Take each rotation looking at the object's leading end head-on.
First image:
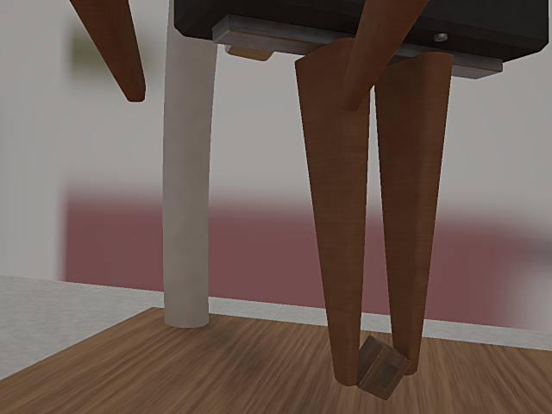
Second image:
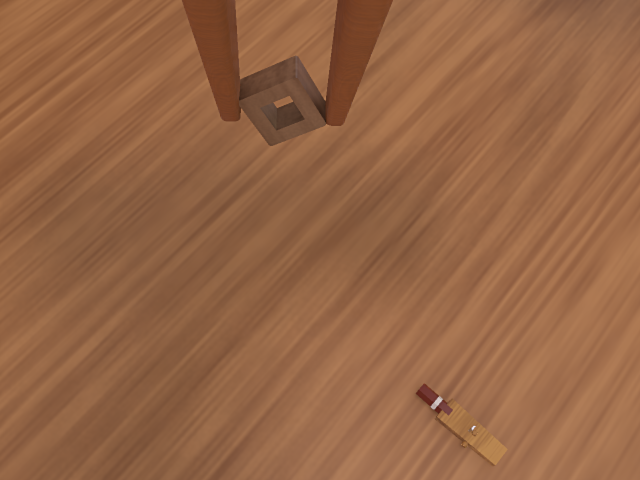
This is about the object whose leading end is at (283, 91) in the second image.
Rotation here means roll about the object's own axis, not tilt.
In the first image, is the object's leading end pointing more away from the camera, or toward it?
toward

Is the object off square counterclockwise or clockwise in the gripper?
clockwise
